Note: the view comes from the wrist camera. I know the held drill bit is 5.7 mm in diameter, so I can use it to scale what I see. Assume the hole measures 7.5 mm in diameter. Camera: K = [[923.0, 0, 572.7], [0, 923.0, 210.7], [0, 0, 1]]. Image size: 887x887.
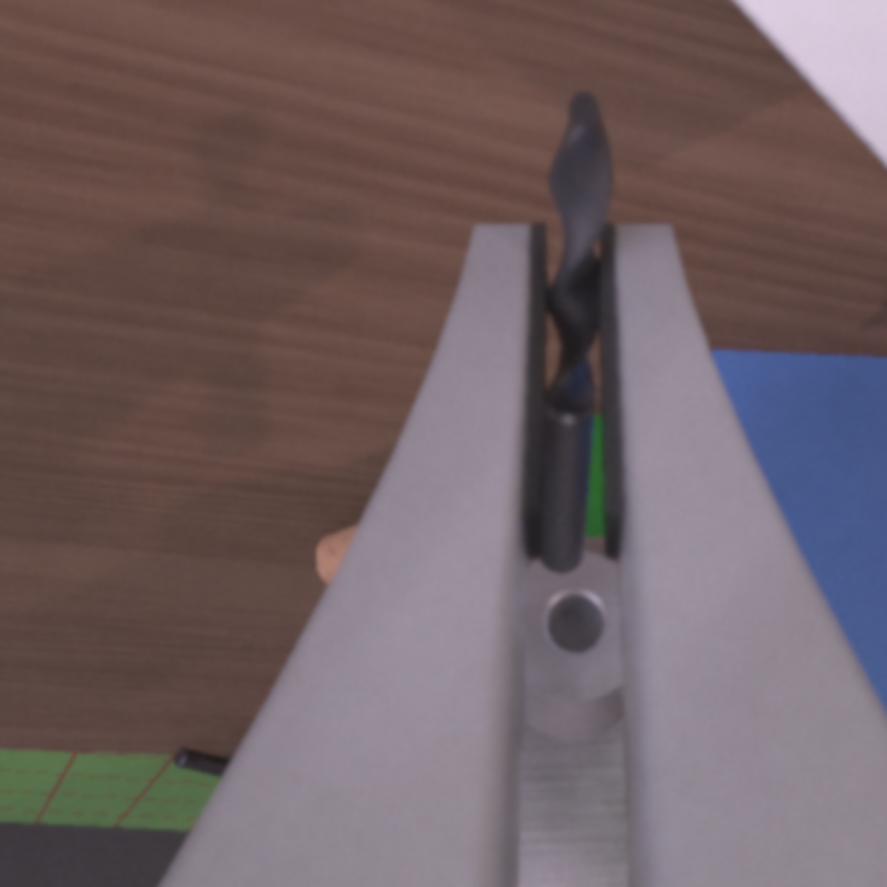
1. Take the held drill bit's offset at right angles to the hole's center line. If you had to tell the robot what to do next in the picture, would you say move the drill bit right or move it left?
I'd say move it right.
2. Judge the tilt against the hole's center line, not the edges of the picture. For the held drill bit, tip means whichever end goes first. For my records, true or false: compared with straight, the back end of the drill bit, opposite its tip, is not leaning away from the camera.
False
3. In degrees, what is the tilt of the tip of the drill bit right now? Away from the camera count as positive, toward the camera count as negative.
-9°
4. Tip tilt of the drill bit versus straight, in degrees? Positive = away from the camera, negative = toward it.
-9°
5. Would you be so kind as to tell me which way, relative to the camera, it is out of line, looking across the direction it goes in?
Away from the camera
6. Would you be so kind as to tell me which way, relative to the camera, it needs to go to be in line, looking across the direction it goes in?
Toward the camera
